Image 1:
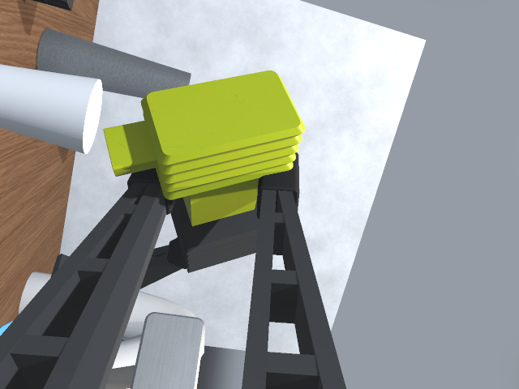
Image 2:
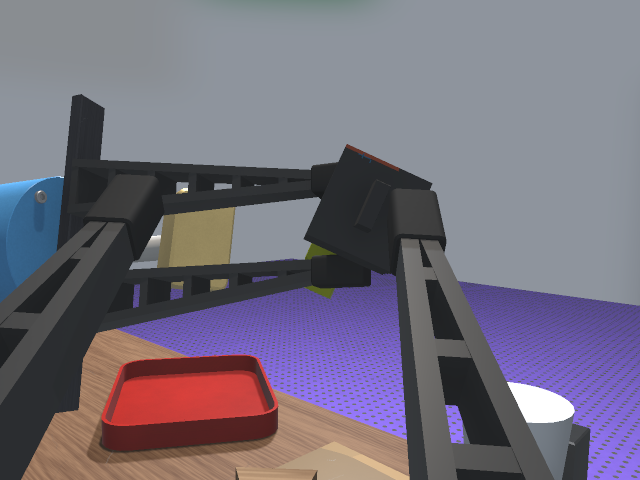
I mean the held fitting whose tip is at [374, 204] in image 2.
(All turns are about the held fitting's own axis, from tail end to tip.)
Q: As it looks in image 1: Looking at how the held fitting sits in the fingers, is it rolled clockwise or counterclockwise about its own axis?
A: Counterclockwise
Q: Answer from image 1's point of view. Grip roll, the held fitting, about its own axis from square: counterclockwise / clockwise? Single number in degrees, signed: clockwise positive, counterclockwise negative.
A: -23.8
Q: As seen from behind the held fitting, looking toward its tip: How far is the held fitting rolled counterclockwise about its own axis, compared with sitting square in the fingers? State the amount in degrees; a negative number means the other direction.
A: 23.8
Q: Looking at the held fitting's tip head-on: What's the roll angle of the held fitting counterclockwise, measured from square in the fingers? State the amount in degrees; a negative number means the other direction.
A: -23.8
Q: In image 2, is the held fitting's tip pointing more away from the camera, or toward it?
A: Toward
